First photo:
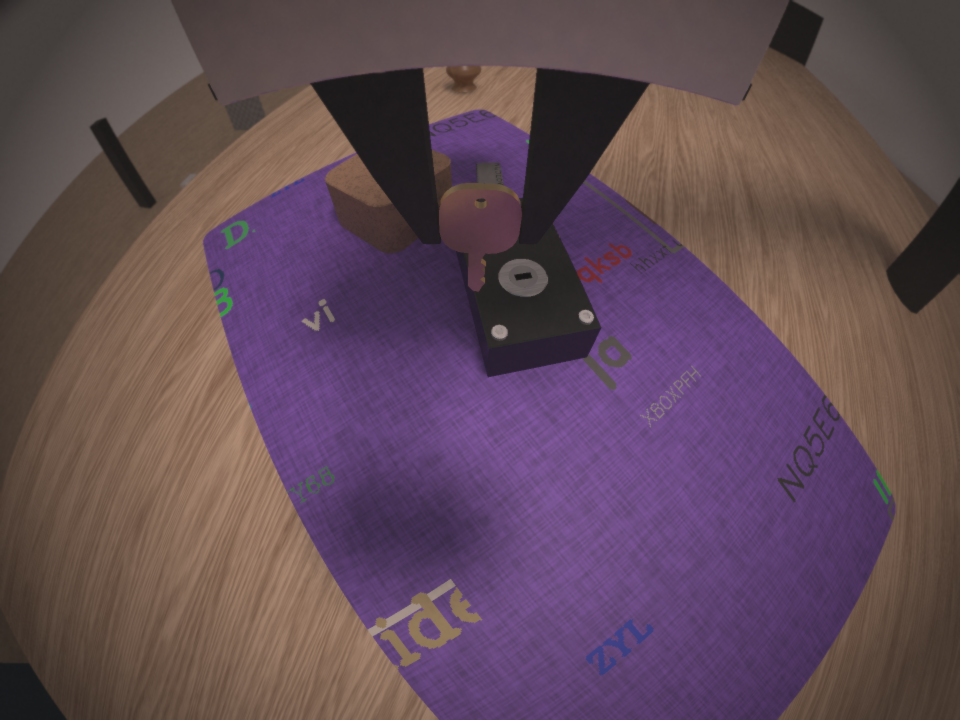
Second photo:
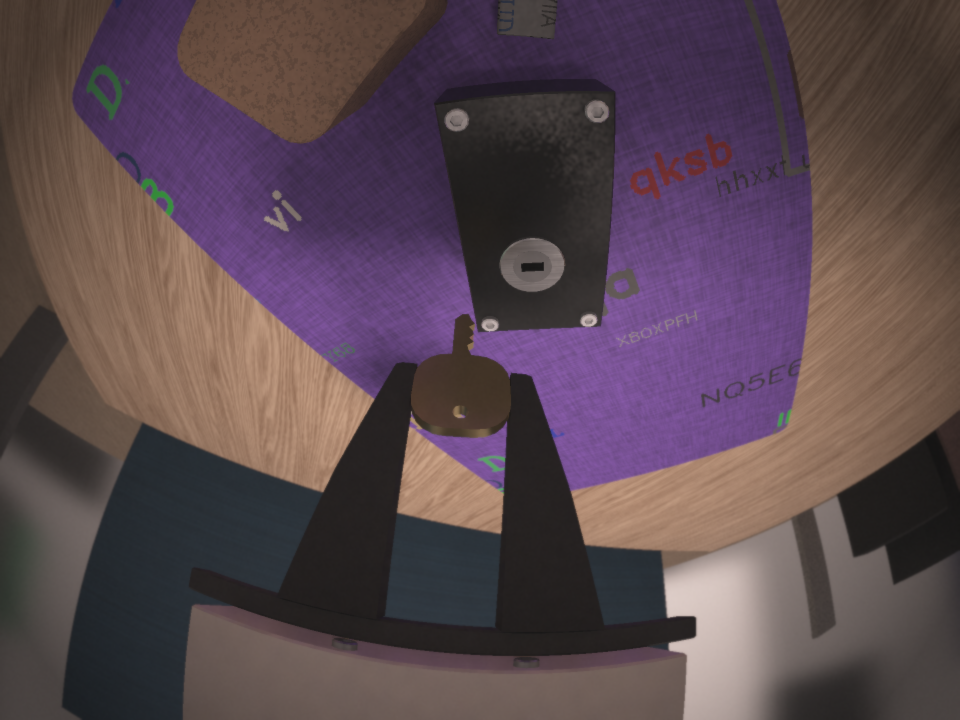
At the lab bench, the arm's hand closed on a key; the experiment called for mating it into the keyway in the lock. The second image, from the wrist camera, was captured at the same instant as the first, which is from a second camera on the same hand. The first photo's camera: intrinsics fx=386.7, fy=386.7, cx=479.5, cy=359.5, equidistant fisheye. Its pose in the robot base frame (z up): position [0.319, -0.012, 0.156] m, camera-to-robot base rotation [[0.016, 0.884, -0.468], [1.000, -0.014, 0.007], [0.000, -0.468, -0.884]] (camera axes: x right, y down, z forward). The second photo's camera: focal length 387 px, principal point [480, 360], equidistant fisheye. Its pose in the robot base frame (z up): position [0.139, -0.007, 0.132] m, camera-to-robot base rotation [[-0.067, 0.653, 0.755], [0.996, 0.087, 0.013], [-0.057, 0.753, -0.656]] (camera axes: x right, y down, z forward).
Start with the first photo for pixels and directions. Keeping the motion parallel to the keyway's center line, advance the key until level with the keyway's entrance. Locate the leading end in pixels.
[476, 305]

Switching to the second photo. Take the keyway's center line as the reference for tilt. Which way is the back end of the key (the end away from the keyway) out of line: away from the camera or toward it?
Toward it

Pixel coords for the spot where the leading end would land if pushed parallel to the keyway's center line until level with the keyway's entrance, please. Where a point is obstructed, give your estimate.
[468, 296]

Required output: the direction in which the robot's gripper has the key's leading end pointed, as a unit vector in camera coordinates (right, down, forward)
[0.01, -0.70, 0.72]

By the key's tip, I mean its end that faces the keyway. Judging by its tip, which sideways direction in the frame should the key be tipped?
Right

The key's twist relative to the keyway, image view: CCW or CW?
CW

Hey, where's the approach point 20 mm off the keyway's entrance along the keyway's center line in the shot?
[535, 306]

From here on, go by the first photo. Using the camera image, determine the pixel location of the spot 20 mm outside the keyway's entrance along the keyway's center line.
[527, 243]

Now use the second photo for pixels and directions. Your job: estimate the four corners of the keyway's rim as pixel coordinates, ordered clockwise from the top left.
[520, 263], [543, 262], [544, 270], [521, 271]

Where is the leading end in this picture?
[465, 317]

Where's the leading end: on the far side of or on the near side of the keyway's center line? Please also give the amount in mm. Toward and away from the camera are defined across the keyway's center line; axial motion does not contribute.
Far side, 13.6 mm

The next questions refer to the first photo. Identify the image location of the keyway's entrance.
[523, 276]

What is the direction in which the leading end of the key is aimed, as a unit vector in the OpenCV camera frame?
[-0.04, 0.54, 0.84]

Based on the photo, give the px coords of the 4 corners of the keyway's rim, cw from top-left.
[513, 274], [530, 272], [532, 278], [516, 280]

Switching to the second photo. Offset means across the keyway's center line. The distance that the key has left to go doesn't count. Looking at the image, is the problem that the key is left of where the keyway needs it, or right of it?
It's left of it.

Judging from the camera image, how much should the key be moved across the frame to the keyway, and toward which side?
21.4 mm toward the right

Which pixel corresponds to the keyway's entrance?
[532, 266]

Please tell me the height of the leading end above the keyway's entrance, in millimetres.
10.7 mm

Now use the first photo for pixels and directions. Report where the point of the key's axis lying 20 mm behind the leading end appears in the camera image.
[478, 249]

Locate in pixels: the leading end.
[476, 288]

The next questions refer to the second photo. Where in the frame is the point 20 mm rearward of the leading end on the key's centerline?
[463, 359]

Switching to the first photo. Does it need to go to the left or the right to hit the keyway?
right
